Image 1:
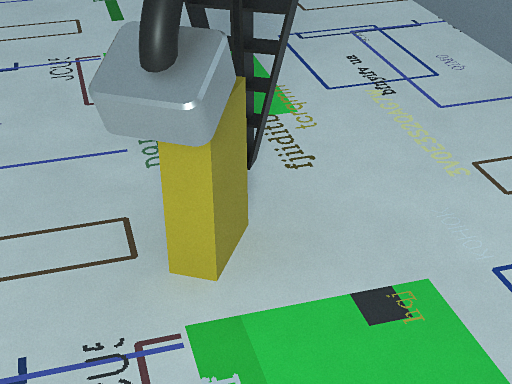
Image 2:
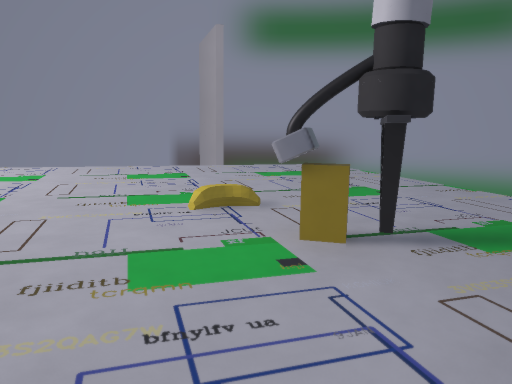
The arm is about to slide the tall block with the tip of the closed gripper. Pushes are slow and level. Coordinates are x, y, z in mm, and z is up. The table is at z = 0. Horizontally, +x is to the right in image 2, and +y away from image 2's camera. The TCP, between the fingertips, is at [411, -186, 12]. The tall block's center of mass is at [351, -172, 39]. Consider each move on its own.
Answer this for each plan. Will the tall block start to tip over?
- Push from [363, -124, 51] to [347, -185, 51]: Yes.
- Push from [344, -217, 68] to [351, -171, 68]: Yes.
